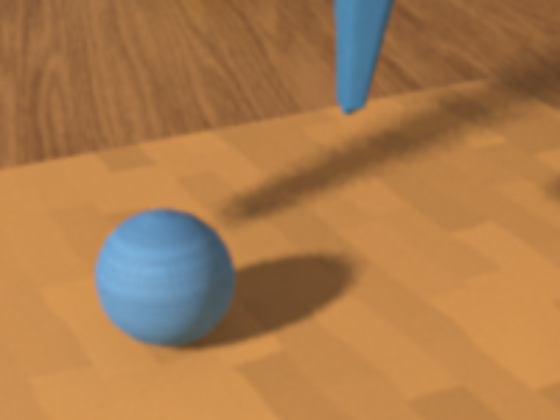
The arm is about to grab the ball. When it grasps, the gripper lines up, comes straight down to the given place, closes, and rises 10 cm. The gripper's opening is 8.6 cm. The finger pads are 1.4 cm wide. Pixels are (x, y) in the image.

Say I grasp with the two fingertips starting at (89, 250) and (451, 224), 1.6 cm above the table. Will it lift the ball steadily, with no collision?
No
